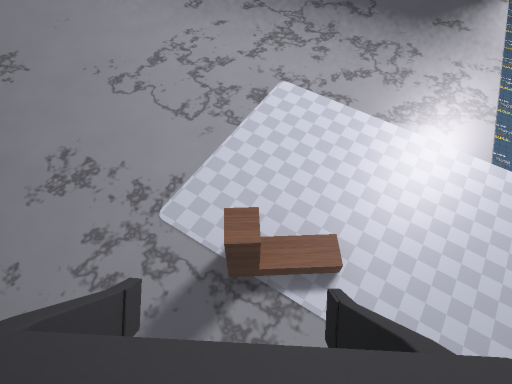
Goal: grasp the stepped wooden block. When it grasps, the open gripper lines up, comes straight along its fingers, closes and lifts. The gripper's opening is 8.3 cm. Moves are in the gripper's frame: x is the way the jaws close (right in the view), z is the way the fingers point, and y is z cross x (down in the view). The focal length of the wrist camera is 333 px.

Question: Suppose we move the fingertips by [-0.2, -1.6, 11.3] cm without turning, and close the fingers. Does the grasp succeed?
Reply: Yes.

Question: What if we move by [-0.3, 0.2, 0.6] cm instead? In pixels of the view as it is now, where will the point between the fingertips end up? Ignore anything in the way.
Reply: [227, 308]

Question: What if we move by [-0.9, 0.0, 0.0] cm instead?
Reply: [213, 307]

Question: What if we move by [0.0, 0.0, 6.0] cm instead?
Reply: [241, 274]

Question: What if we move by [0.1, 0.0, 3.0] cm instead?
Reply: [240, 288]

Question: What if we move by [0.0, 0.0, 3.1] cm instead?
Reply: [237, 288]

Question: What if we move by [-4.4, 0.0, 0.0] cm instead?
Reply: [135, 303]

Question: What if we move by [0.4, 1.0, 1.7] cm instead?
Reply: [242, 316]

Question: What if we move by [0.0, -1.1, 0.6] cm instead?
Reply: [235, 280]
